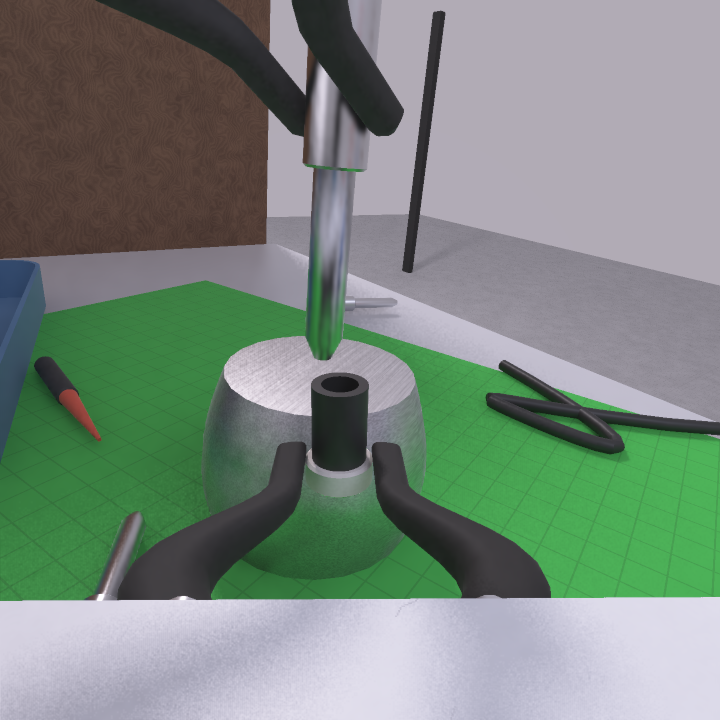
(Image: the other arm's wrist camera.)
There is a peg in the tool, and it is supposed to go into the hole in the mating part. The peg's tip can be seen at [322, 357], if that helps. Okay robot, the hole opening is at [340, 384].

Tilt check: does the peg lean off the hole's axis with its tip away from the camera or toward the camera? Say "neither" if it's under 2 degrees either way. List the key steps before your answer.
Tip at [322, 357]
30 mm back along its center line: [332, 204]
If it were straight, that would be at [322, 203]
The difference has a component of 0.1 px away from the camera
At about 0.63 px/mm, that's 0.1 / 0.63 = 0.2 mm
Its tail end leans asin(0.2 / 30) = 0° that way
So: neither
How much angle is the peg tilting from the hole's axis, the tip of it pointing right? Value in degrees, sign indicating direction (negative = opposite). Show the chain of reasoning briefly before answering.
Tip at [322, 357]
30 mm back along its center line: [332, 204]
If it were straight, that would be at [322, 203]
The difference has a component of 10.5 px right
At about 5.53 px/mm, that's 10.5 / 5.53 = 1.9 mm
Its tail end leans asin(1.9 / 30) = 4° that way, so its tip points left
So: -4
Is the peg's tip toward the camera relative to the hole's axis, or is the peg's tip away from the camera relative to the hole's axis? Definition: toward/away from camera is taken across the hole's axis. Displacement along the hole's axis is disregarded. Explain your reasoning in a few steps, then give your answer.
Tip at [322, 357], hole at [340, 384]
Gap along the axis ≈ 6.9 mm
Pushed straight in, it lands at [322, 387]
Its miss has a component of 3.8 px toward the camera
Scale that way ≈ 2.06 px/mm
Offset = 3.8 / 2.06 = 1.8 mm
So: Toward
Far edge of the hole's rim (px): [339, 376]
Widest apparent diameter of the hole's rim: 38 px
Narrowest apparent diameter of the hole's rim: 16 px
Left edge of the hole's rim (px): [321, 384]
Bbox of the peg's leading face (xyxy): [313, 353, 331, 360]
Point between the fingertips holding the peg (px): [348, 128]
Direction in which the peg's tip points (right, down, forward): [-0.09, 0.92, 0.38]
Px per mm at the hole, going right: 4.7
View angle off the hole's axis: 65 degrees
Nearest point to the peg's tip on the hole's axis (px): [340, 353]
